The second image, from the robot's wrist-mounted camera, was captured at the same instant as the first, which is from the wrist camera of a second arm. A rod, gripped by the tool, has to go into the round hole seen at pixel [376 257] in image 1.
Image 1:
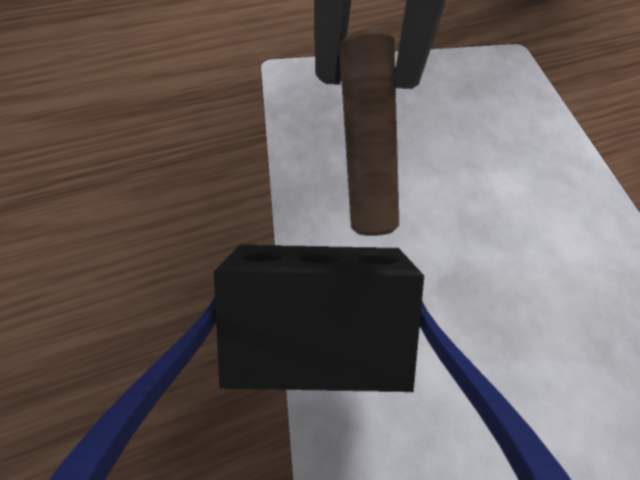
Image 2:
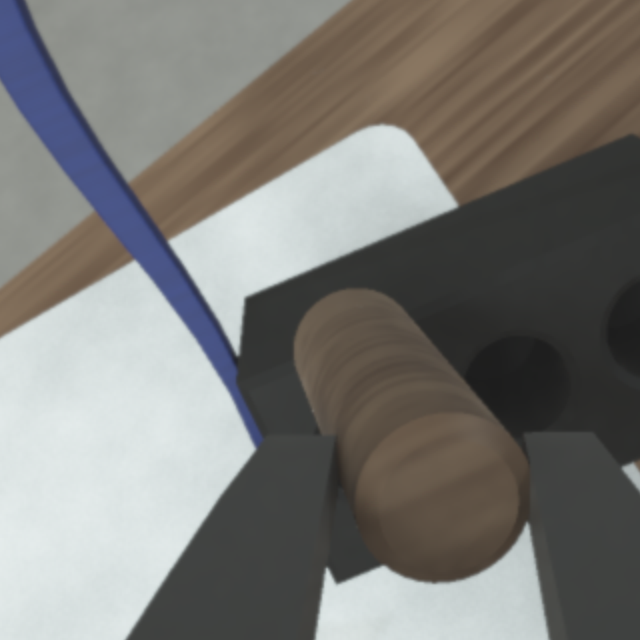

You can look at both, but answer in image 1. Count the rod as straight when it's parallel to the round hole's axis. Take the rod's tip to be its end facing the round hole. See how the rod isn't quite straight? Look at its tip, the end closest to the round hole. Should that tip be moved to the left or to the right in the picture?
Left
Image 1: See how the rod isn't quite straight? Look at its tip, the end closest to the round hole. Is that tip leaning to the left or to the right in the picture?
Right
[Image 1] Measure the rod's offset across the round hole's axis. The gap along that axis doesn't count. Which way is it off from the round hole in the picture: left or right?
Left
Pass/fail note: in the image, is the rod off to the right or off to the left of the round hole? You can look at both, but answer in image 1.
Off to the left
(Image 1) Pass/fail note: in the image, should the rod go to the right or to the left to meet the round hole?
To the right
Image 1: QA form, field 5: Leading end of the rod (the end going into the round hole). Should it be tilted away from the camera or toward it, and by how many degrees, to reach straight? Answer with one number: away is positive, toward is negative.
-2.4°
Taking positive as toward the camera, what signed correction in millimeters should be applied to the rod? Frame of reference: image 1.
-23.2 mm
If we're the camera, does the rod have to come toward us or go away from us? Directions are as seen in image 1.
away from us
